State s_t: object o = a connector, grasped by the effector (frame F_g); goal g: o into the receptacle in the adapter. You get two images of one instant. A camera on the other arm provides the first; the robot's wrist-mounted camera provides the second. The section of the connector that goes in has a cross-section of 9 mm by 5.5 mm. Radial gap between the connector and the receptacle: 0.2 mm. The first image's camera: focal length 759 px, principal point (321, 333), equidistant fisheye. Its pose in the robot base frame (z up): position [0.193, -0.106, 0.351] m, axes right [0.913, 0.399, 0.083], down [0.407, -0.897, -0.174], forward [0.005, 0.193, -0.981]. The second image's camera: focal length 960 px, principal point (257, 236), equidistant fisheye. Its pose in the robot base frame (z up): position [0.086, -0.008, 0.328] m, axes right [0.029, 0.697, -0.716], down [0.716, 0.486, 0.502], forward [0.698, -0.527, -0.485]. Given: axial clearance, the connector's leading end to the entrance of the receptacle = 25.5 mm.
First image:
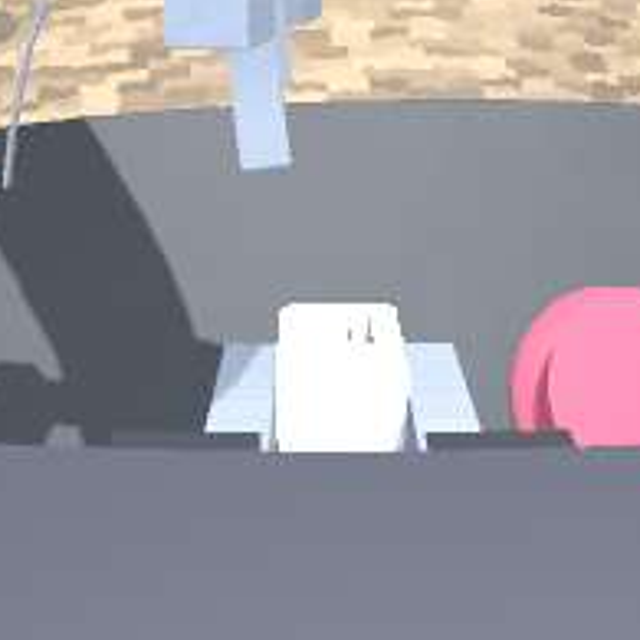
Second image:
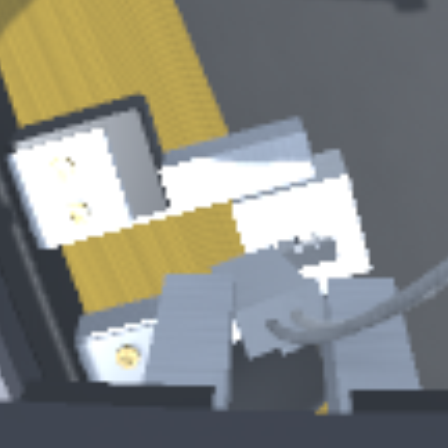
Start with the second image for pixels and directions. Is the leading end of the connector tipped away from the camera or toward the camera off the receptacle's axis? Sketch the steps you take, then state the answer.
Leading end at (246, 273)
20 mm back along its center line: (282, 317)
If it were straight, that would be at (249, 347)
The difference has a component of 22.8 px toward the camera
At about 7.54 px/mm, that's 22.8 / 7.54 = 3.0 mm
Its tail end leans asin(3.0 / 20) = 9° that way, so its leading end points away from the camera
Answer: Away

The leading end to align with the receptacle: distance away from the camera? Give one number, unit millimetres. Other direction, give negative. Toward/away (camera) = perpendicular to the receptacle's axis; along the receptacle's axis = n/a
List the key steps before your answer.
The second image: leading end at (246, 273), receptacle at (308, 250)
The first image: leading end at (267, 166), receptacle at (350, 326)
Let g be the gap along the axis, d the offset away from the second image's camera, and s the offset to the right in the second image
s ≈ -9.4 mm
In the second image it looks 1.6 mm out along the axis: 0.41 g + 0.91 d + 0.07 s = 1.6
In the first image it looks 18.4 mm out along the axis: 0.88 g - 0.05 d + 0.47 s = 18.4
Solving: g = 25.4 mm, d = -9.0 mm
Answer: 9.0

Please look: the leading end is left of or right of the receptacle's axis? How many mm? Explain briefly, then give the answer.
Leading end at (246, 273), receptacle at (308, 250)
Gap along the axis ≈ 25.5 mm
Pushed straight in, it lands at (244, 204)
Its miss has a component of 58.1 px left
Scale that way ≈ 6.21 px/mm
Offset = 58.1 / 6.21 = 9.4 mm
Answer: Left, 9.4 mm

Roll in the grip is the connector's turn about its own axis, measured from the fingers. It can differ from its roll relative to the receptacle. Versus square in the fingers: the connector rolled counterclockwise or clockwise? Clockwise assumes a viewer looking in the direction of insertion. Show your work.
Across its leading end, its midline runs from (215, 285) to (277, 261)
Square in the fingers, that would run from (213, 274) to (279, 272)
So it's rolled about 19° counterclockwise
Answer: Counterclockwise

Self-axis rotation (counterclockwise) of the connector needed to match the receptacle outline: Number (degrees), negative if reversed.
-2

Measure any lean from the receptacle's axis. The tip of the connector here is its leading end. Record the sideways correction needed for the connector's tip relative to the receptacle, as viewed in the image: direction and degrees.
Right, 12°

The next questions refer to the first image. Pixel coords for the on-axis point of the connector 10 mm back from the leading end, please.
(256, 81)

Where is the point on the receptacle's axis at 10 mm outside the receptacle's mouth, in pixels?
(352, 260)

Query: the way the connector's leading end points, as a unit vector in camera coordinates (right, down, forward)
[0.12, 0.96, 0.27]

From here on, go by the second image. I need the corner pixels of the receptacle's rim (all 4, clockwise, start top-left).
(275, 241), (331, 227), (340, 259), (284, 273)

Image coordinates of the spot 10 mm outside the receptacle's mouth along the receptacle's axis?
(312, 276)

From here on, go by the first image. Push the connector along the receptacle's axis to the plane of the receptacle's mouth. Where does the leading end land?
(273, 355)
